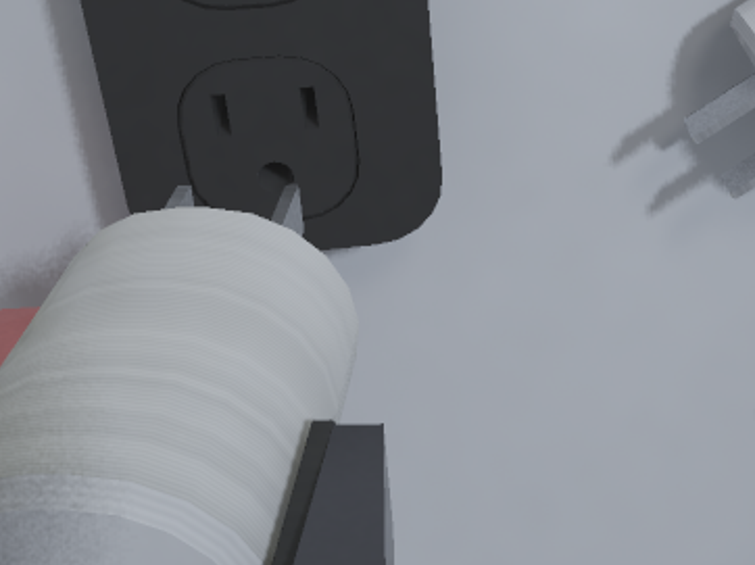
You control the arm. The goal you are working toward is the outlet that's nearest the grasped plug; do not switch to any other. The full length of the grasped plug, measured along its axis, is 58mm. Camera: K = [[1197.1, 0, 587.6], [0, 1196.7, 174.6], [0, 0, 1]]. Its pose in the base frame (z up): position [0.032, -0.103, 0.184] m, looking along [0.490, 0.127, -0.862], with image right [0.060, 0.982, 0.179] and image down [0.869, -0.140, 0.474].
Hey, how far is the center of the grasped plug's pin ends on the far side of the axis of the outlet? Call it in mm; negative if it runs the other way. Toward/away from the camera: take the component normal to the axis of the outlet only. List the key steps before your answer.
Tip at (247, 242), outlet at (270, 143)
Gap along the axis ≈ 35.3 mm
Pushed straight in, it lands at (263, 117)
Its miss has a component of 24.2 px toward the camera
Scale that way ≈ 6.04 px/mm
Offset = 24.2 / 6.04 = 4.0 mm
Answer: -4.0
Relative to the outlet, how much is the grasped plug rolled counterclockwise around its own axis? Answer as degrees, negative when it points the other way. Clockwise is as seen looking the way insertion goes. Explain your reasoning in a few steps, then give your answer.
Across its tip, its midline runs from (189, 243) to (306, 242)
Matched to the outlet, that would run from (189, 244) to (306, 241)
So it's rolled about 1° clockwise
Answer: -1
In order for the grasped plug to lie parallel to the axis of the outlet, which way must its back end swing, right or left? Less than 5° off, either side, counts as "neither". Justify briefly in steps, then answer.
Tip at (247, 242)
50 mm back along its center line: (111, 551)
If it were straight, that would be at (209, 546)
The difference has a component of 97.9 px left
At about 12.29 px/mm, that's 97.9 / 12.29 = 8.0 mm
Its back end leans asin(8.0 / 50) = 9° that way, so its tip points right
Answer: Right
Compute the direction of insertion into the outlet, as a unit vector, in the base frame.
[0.00, 0.00, -1.00]
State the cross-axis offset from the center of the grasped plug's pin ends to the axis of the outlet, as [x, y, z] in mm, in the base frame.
[4.2, 0.2, 0.0]
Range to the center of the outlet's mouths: 18.5 cm
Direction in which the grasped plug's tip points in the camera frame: [-0.02, -0.48, 0.88]
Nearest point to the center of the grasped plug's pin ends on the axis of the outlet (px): (256, 271)
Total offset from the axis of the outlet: 4.2 mm
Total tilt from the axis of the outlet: 9°
